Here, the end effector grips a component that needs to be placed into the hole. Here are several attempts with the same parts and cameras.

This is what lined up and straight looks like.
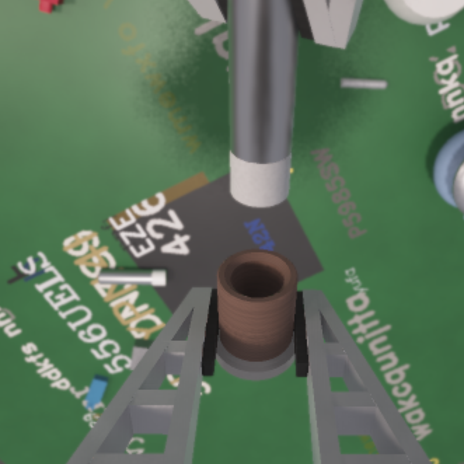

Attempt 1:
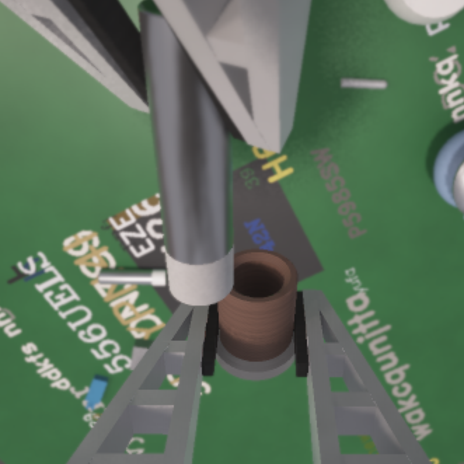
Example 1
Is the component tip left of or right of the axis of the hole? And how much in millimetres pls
Left, 10.3 mm
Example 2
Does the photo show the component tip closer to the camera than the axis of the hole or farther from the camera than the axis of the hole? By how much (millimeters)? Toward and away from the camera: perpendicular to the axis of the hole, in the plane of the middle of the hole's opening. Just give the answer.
Closer, 14.7 mm
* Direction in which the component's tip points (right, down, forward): [-0.06, 0.79, 0.61]

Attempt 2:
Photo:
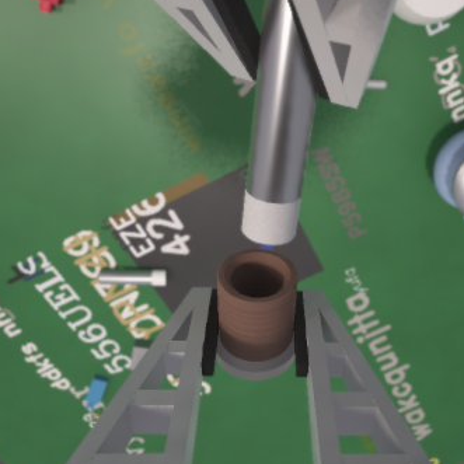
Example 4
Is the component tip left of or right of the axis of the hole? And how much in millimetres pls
Right, 1.9 mm
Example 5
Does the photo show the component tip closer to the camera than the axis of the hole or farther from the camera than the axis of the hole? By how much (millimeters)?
Farther, 1.4 mm
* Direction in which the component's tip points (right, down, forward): [-0.12, 0.87, 0.48]

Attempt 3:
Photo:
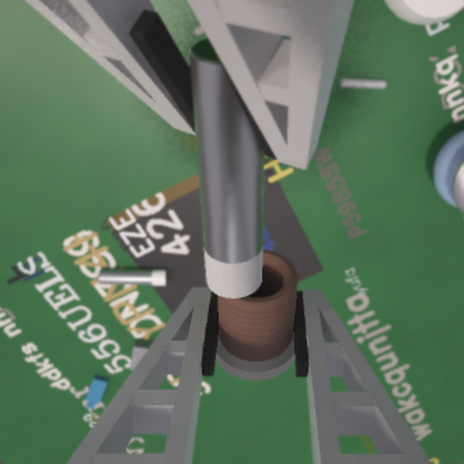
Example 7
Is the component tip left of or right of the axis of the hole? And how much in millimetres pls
Left, 4.5 mm
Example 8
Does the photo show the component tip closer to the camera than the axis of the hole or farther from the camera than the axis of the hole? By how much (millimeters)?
Closer, 5.9 mm
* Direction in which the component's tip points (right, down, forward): [-0.04, 0.78, 0.63]

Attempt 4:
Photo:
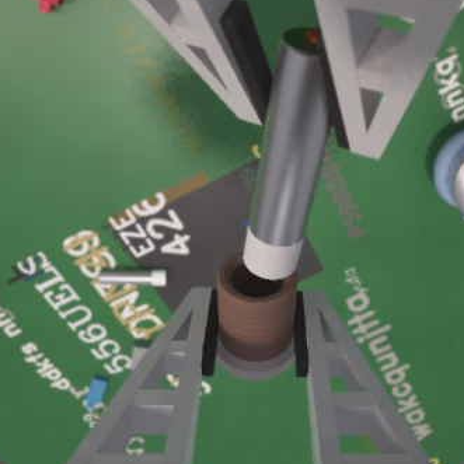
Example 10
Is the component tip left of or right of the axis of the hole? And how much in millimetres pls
Right, 2.3 mm
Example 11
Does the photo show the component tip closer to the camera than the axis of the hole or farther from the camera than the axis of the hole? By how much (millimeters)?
Closer, 1.9 mm
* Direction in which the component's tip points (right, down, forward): [-0.17, 0.74, 0.66]

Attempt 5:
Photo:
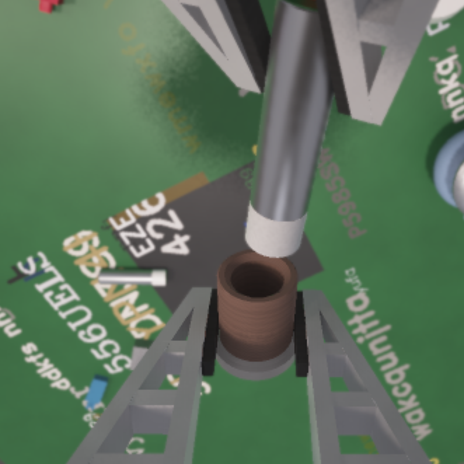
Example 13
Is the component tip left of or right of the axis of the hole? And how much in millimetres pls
Right, 2.7 mm
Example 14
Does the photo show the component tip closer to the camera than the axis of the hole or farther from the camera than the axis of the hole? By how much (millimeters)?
Closer, 1.8 mm
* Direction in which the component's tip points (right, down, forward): [-0.14, 0.75, 0.65]

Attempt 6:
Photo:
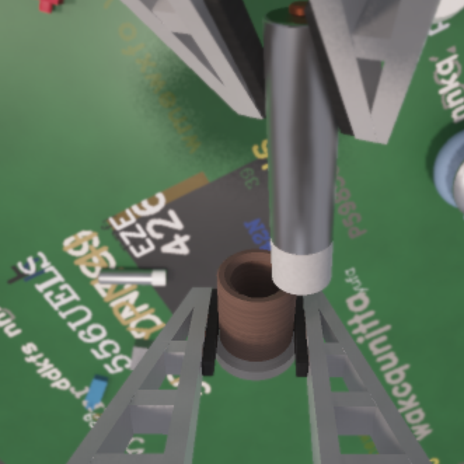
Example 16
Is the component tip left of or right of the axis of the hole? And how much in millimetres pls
Right, 8.4 mm
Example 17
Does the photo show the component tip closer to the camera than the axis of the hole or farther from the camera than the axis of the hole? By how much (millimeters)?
Closer, 10.1 mm
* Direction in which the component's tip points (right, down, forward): [0.02, 0.81, 0.58]

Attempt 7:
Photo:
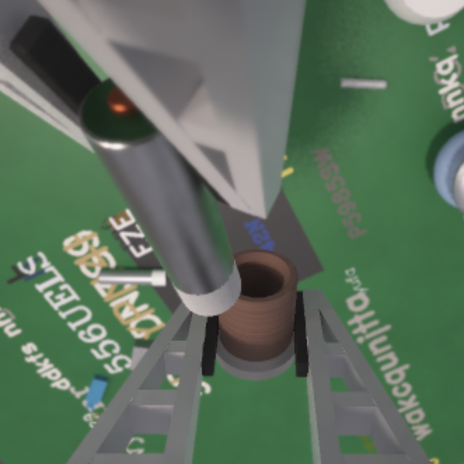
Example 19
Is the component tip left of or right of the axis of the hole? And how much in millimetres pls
Left, 8.7 mm
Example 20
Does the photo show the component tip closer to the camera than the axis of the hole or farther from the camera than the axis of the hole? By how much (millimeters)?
Closer, 12.8 mm
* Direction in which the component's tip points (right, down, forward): [0.06, 0.52, 0.85]
